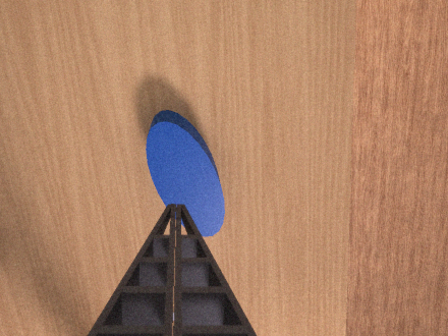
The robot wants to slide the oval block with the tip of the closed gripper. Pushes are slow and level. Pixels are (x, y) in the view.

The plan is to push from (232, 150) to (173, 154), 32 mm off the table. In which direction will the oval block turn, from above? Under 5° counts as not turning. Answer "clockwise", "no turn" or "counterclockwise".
counterclockwise
